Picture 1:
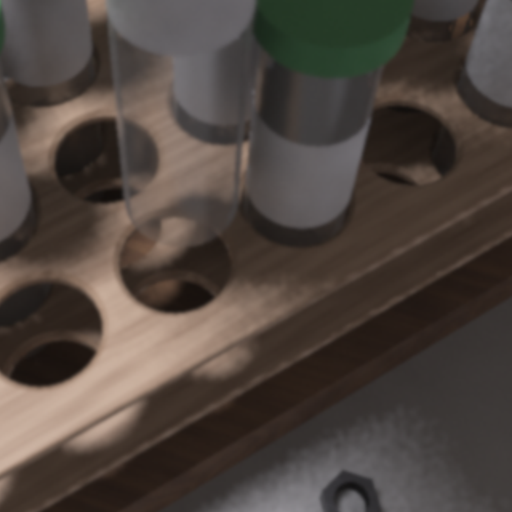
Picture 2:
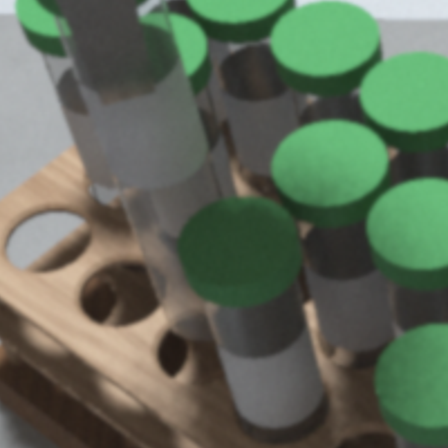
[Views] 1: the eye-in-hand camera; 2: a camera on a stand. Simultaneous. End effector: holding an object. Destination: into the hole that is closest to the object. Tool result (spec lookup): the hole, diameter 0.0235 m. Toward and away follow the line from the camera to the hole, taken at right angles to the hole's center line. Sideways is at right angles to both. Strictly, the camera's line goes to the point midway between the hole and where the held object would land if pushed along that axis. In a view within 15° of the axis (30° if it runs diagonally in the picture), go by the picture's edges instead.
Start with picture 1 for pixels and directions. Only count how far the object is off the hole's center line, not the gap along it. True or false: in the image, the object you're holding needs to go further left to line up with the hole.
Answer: True

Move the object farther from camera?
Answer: No
